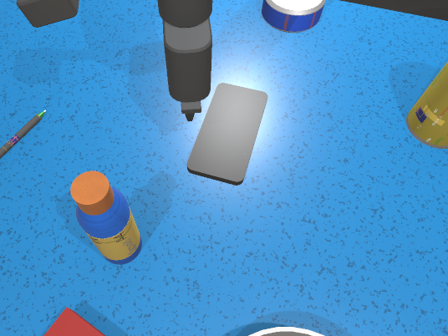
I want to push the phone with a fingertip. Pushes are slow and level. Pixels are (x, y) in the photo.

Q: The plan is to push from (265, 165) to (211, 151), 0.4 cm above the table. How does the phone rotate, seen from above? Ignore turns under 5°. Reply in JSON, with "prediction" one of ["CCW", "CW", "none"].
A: {"prediction": "CW"}
